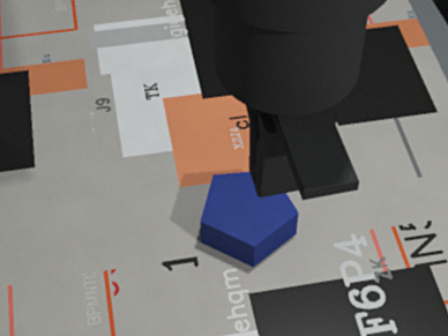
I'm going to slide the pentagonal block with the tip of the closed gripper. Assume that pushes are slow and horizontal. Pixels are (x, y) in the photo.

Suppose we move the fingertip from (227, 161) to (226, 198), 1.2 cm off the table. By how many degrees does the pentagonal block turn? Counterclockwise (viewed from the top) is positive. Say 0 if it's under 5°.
12
